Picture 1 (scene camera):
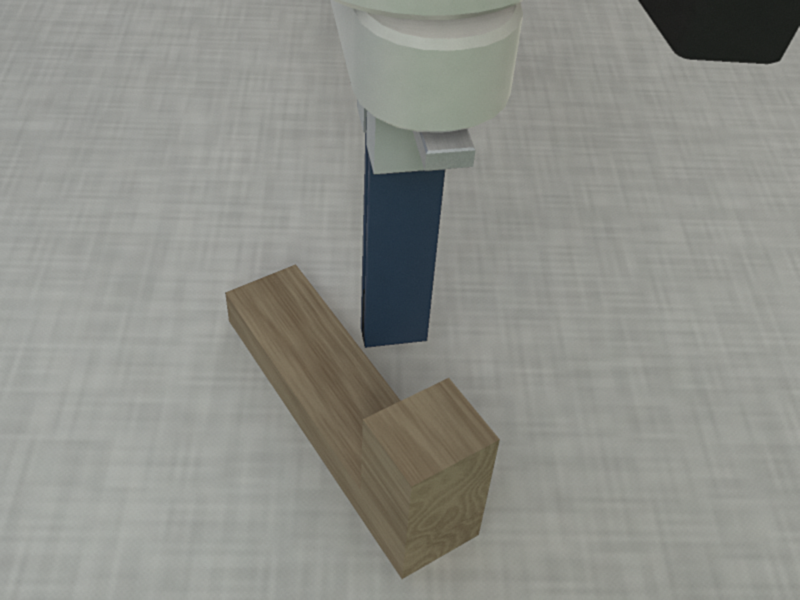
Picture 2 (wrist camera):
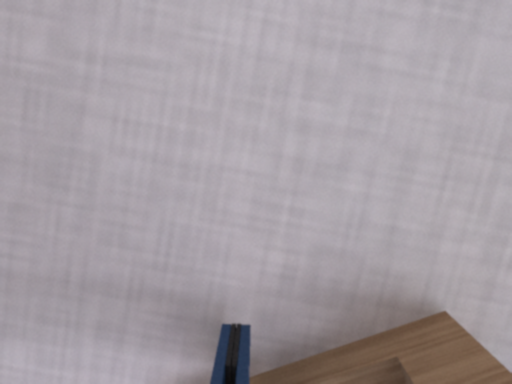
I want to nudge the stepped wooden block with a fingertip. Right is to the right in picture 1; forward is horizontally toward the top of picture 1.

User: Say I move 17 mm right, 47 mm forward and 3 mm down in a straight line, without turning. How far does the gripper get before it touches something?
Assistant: All the way
